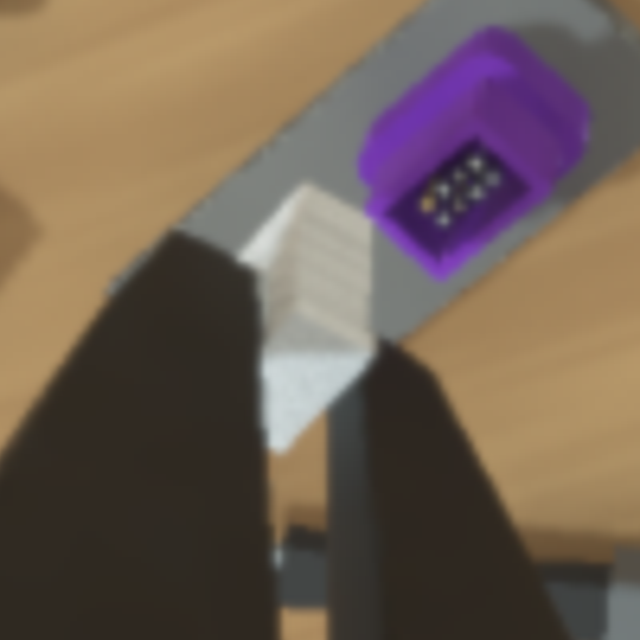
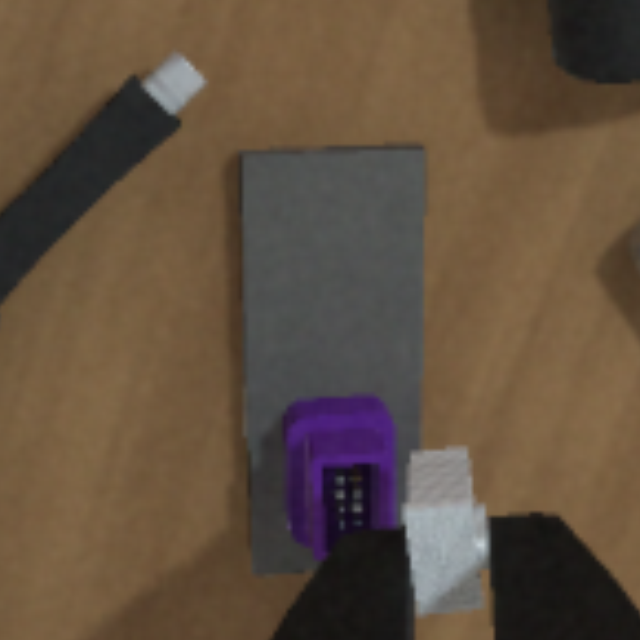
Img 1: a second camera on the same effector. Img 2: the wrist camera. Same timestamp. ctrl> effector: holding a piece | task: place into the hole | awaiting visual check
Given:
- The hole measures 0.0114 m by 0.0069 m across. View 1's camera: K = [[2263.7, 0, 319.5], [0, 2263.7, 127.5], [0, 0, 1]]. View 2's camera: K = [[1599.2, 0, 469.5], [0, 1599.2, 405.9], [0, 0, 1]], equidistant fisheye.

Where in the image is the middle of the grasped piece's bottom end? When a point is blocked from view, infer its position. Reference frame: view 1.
[300, 241]

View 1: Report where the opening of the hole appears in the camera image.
[456, 200]

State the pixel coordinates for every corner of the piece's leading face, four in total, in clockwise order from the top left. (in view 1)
[305, 179], [373, 217], [296, 302], [229, 265]

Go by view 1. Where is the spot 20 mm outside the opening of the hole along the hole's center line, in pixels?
[419, 331]

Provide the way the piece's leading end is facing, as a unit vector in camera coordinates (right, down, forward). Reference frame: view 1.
[0.05, -0.60, 0.80]

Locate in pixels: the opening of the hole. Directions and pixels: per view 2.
[351, 507]

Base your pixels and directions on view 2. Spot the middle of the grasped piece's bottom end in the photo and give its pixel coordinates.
[444, 492]

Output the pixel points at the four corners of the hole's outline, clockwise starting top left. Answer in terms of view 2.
[322, 466], [379, 462], [379, 546], [324, 551]

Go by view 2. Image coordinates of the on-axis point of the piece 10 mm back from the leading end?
[444, 532]

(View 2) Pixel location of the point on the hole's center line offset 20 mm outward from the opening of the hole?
[378, 587]

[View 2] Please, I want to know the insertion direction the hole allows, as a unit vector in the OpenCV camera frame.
[-0.21, -0.38, 0.90]

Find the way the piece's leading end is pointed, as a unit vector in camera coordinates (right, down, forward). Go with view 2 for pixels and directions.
[-0.01, -0.38, 0.92]

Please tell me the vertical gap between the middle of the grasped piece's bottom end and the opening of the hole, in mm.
11.0 mm

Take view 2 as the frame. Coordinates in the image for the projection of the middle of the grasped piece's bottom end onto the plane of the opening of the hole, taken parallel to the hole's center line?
[425, 452]

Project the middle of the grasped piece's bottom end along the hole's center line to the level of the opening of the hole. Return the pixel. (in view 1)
[326, 174]

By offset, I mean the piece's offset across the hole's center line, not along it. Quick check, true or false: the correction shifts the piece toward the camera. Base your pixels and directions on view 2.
False

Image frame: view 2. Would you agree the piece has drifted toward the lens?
Yes

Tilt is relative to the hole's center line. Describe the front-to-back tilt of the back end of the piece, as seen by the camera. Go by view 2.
Leaning toward the camera

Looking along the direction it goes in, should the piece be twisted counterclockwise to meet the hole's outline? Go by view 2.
No.

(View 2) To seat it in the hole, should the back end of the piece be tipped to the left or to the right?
right

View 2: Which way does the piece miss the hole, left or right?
right

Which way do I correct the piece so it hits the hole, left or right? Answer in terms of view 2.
left
